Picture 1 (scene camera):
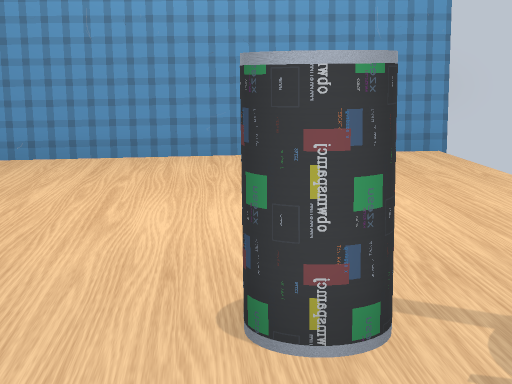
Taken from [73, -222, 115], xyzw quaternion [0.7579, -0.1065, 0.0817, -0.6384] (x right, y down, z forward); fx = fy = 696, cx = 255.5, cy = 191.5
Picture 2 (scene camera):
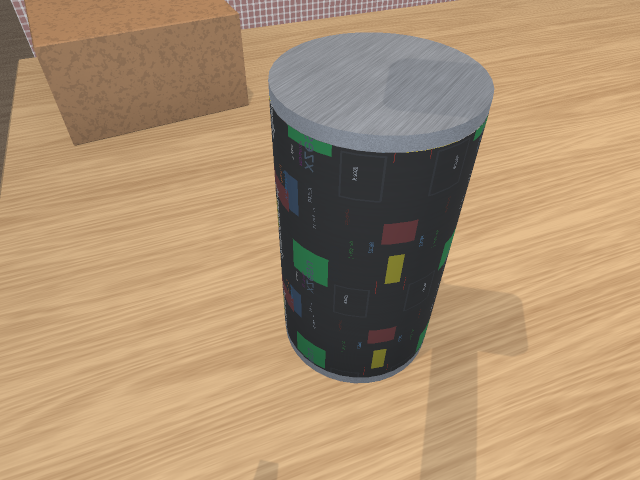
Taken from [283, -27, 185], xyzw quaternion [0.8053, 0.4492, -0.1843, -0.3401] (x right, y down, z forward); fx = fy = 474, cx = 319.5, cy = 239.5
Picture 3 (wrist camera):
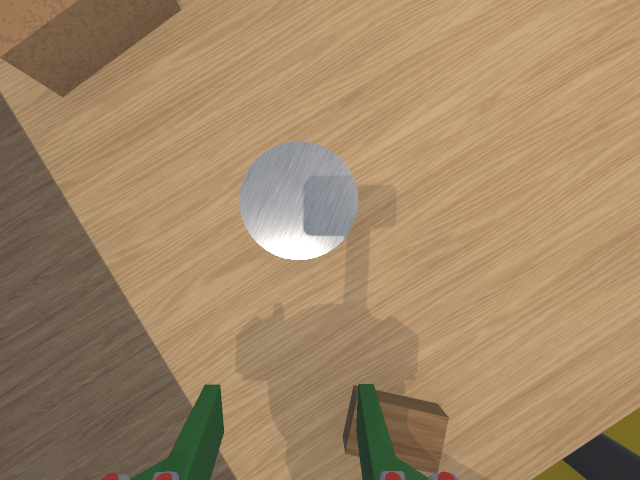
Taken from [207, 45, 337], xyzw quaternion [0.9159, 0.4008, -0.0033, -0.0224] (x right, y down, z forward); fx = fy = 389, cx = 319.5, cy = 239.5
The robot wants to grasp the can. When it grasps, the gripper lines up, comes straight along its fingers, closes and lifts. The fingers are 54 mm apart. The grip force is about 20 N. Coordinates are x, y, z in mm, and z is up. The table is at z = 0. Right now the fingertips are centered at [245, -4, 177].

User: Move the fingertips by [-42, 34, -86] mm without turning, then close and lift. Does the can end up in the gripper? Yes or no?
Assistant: No

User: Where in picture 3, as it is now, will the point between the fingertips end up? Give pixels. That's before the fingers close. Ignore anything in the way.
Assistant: [293, 268]

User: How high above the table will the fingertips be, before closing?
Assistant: 91 mm

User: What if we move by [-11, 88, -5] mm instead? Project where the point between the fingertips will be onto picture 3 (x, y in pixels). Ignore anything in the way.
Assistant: [427, 241]

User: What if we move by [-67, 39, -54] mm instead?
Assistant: [265, 229]
